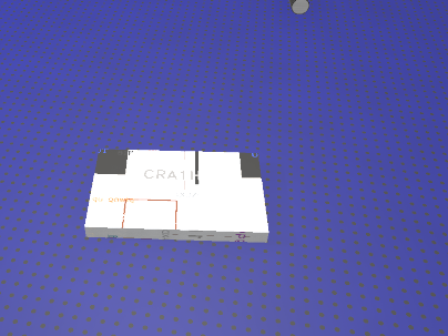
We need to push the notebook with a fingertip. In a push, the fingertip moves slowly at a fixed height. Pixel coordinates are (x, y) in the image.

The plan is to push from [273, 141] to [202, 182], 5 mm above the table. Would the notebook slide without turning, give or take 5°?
No.
